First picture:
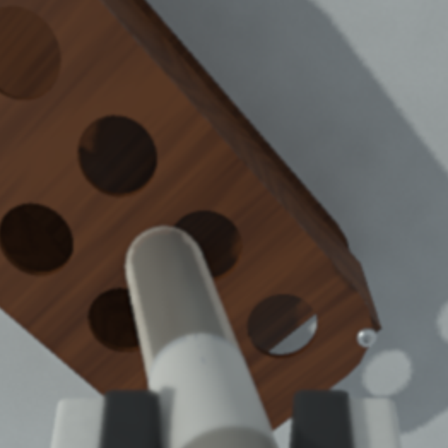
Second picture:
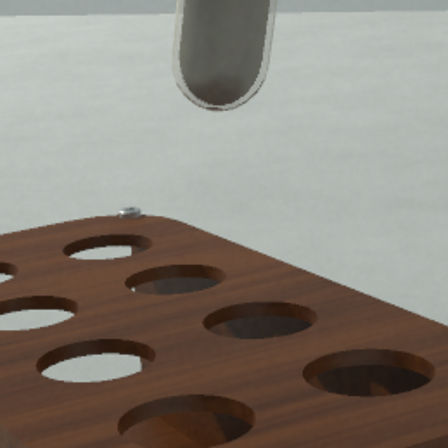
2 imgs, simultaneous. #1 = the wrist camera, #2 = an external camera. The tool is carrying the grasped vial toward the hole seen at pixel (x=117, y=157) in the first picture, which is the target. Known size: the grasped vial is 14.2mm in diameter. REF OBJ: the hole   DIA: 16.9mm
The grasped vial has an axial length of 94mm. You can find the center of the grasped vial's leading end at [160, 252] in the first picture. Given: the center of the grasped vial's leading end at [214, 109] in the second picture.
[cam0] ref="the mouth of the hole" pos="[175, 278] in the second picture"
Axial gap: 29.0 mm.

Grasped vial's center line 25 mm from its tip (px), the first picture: [177, 310]
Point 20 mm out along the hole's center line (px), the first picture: [106, 187]
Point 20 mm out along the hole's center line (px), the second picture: [166, 158]
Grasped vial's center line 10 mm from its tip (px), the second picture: [222, 39]
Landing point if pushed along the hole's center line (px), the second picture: [224, 297]
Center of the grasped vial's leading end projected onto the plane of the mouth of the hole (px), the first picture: [169, 201]

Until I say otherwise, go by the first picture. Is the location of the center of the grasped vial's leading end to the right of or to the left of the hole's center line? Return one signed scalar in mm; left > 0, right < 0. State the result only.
-12.8

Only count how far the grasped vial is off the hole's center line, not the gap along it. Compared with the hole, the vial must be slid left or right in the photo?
Left

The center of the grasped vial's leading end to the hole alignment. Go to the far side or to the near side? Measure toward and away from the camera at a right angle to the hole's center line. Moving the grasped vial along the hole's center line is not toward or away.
Near side

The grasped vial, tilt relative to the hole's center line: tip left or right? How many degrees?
Left, 10°
